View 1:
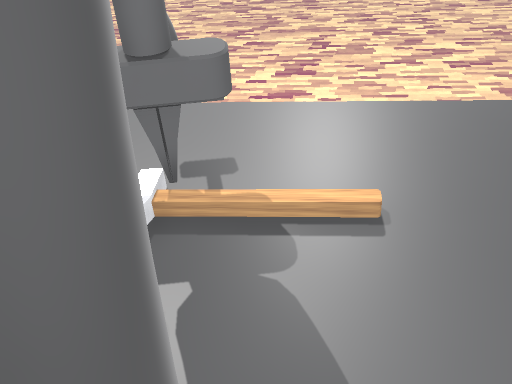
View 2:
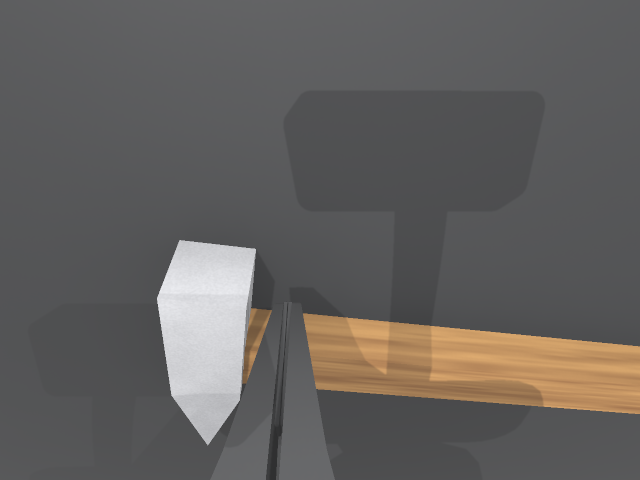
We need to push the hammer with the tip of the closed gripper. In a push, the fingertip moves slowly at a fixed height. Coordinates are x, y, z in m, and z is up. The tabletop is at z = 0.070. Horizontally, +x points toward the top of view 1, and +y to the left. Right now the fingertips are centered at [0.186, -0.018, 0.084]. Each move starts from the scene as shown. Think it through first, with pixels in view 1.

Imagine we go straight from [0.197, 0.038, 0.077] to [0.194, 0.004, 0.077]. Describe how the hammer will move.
Center of mass: [160, 199]
Path: [123, 184] to [155, 183]
Looking along the push, its line passes 0.033 m left of the center of mass.
Pushing on the left turns it clockwise.
Answer: It slides, and turns clockwise by about 15° (seen from above).

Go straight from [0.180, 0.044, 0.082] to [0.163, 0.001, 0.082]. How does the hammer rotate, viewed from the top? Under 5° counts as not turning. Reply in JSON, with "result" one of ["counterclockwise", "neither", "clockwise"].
Center of mass: [160, 199]
Path: [112, 189] to [152, 196]
The line of the push goes through the center of mass.
That leaves almost no lever to turn it.
Answer: {"result": "neither"}

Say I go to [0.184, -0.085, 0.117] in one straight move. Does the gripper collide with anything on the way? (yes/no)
Path of the gripper's tip: [173, 181] to [237, 149]
Height above the table: 0.014 m to 0.047 m
Nothing is in the way.
Answer: no

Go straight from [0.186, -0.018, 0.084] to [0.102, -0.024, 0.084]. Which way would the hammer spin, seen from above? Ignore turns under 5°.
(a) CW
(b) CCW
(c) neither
Center of mass: [160, 199]
Path: [173, 181] to [168, 234]
Looking along the push, its line passes 0.012 m left of the center of mass.
Pushing on the left turns it clockwise.
Answer: a

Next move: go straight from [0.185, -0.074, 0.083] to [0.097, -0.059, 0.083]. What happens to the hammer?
Center of mass: [160, 199]
Path: [229, 178] to [207, 235]
Looking along the push, its line passes 0.061 m left of the center of mass.
Pushing on the left turns it clockwise.
Answer: It slides, and turns clockwise by about 45° (seen from above).
